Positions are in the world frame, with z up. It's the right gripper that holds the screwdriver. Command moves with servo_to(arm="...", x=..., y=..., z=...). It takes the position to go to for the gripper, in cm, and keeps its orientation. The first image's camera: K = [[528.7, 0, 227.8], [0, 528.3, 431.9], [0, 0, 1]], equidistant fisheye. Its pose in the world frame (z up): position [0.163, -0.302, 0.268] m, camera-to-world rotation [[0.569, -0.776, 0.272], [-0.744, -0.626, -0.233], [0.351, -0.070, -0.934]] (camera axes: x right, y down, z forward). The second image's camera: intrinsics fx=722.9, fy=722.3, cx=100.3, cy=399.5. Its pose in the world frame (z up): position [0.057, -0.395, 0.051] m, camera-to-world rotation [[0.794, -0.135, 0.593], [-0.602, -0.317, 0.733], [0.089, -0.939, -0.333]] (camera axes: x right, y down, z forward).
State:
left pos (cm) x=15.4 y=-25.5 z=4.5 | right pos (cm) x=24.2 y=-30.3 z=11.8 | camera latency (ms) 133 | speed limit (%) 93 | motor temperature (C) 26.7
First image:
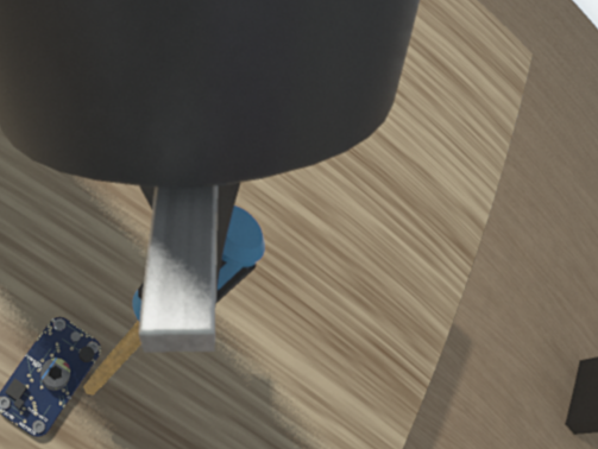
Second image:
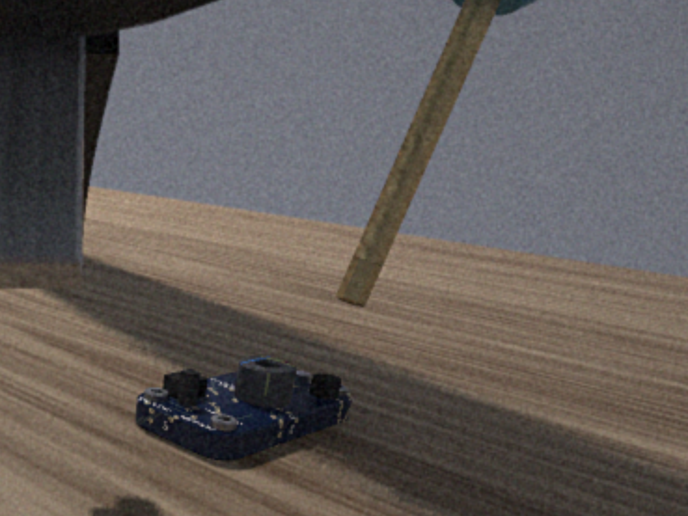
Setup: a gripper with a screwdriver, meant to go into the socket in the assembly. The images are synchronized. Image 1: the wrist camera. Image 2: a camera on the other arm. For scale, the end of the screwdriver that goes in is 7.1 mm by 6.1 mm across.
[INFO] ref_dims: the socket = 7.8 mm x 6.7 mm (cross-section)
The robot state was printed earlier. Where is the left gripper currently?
x=15.4 y=-25.5 z=4.5

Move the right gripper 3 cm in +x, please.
servo_to(arm="right", x=27.2, y=-30.3, z=11.8)

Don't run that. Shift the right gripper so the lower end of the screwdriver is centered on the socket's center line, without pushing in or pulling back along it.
servo_to(arm="right", x=24.1, y=-28.4, z=11.8)

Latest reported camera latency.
133 ms
